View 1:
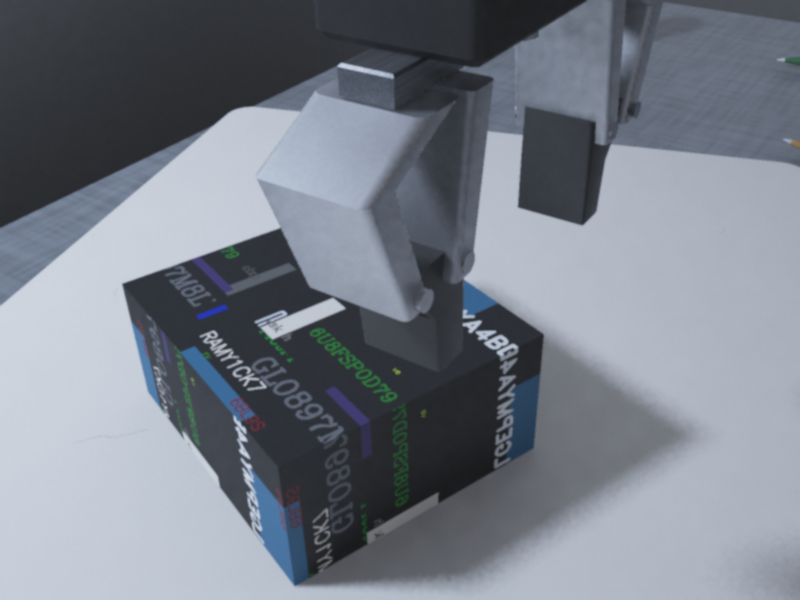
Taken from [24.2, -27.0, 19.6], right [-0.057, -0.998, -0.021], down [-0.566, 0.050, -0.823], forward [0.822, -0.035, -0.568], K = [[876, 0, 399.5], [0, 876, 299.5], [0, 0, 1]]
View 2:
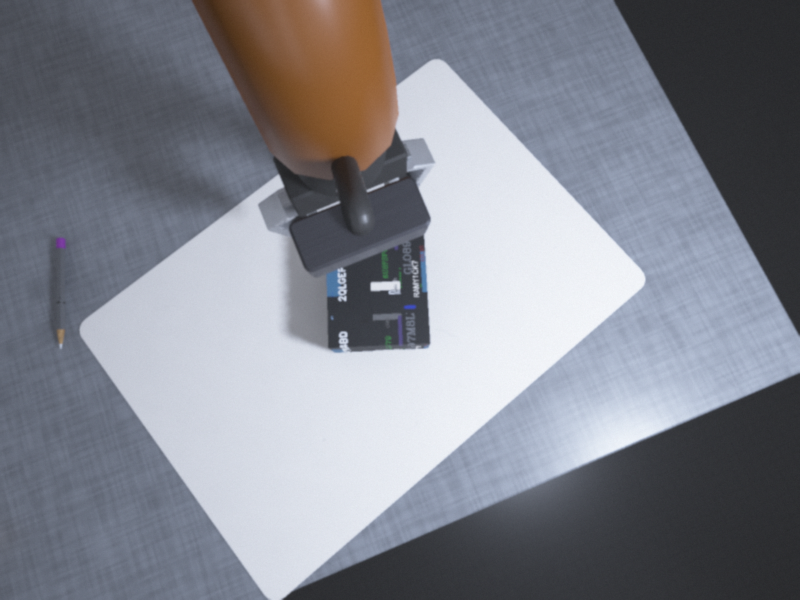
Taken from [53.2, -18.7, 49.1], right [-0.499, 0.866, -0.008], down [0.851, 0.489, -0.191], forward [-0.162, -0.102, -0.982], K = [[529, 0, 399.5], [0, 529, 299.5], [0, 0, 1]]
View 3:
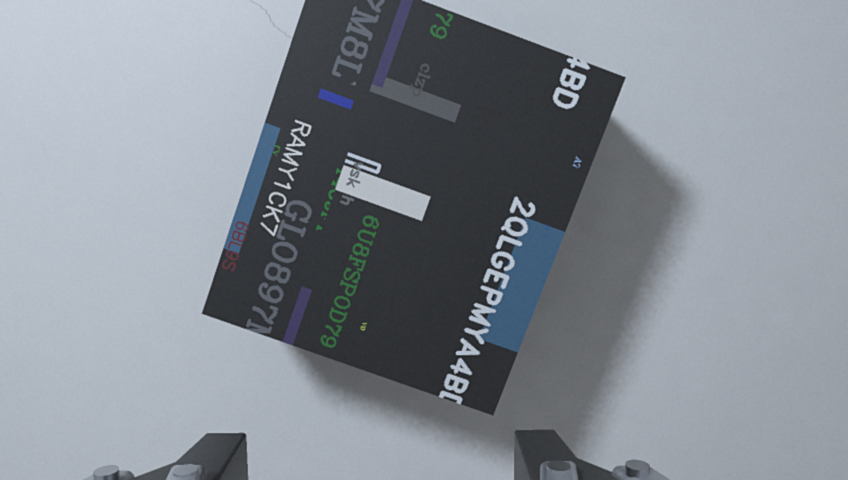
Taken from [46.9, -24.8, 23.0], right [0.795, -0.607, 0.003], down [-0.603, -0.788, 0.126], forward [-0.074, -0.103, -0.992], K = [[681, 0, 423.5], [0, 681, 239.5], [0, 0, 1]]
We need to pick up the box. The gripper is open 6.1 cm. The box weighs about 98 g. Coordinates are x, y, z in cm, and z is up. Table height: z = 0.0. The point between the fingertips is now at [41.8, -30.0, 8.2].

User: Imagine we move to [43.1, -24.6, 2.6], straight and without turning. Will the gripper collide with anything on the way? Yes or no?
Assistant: Yes

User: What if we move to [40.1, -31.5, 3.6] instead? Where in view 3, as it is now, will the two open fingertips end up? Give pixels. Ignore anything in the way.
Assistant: [276, 471] and [480, 469]

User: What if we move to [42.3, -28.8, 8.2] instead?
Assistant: [232, 416] and [501, 414]

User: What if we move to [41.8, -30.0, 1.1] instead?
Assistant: [302, 372] and [485, 371]
